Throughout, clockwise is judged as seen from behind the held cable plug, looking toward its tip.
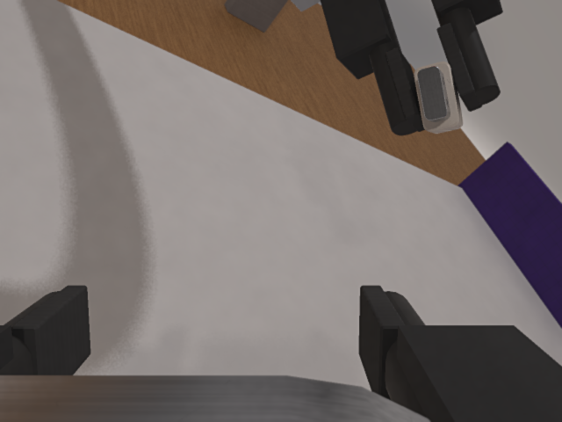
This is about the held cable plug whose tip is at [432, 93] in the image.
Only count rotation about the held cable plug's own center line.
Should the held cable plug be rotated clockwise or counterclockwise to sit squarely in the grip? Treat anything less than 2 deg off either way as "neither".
clockwise
